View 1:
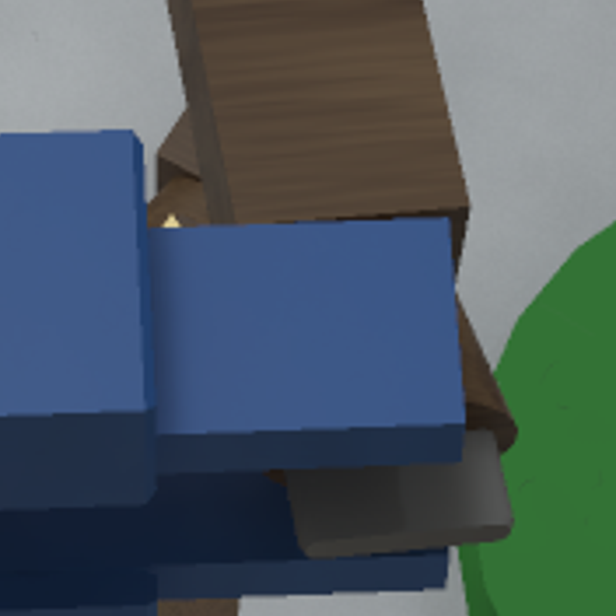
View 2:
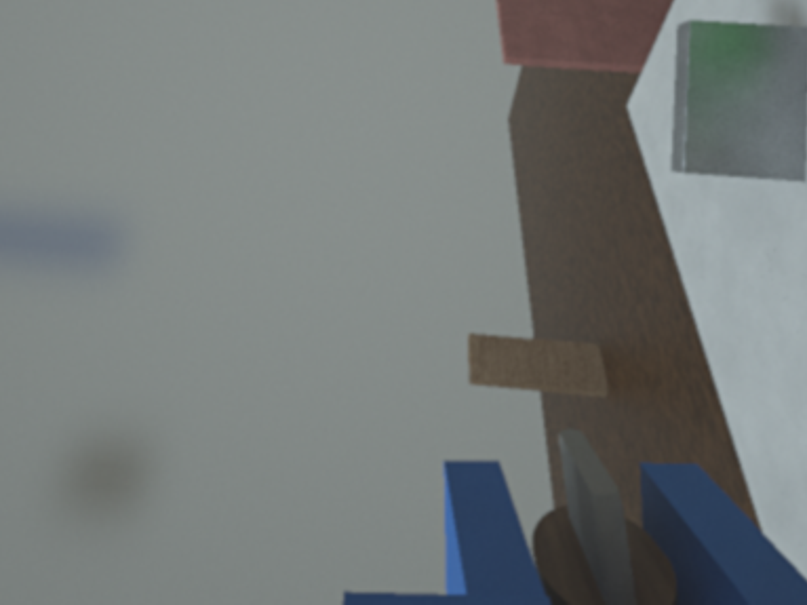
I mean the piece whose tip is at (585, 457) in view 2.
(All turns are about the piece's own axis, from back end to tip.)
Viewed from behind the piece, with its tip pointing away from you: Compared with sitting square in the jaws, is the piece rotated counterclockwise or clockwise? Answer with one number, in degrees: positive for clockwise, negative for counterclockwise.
-4.3
